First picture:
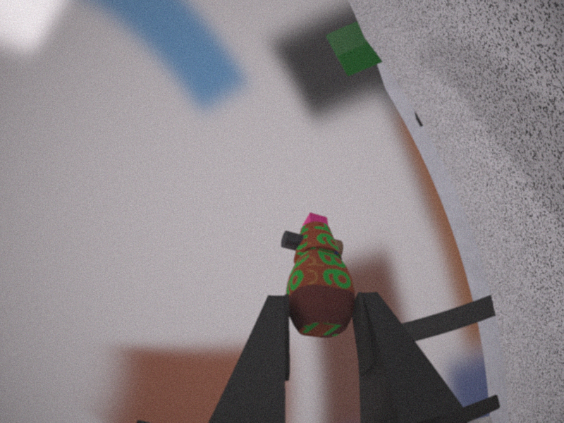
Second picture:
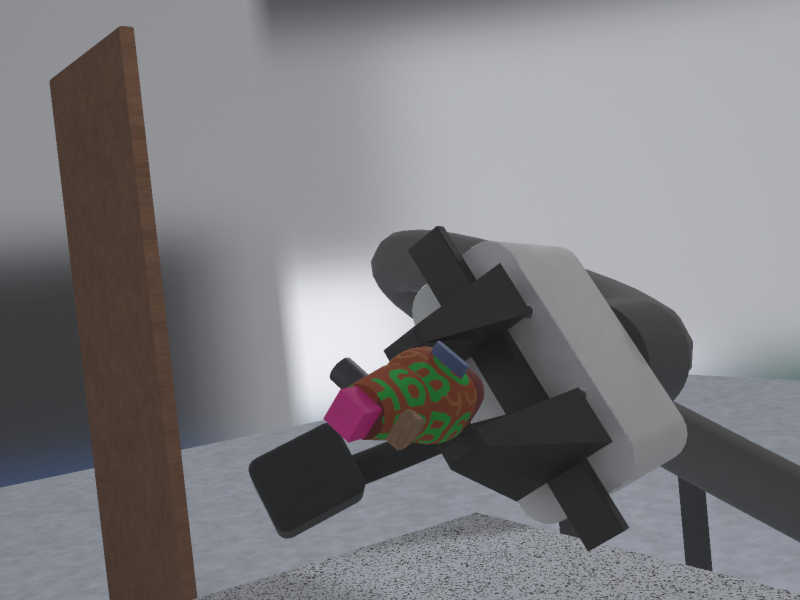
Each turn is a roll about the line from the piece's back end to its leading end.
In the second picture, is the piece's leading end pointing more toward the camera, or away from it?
toward
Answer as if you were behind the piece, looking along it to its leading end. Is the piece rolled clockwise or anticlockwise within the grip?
clockwise
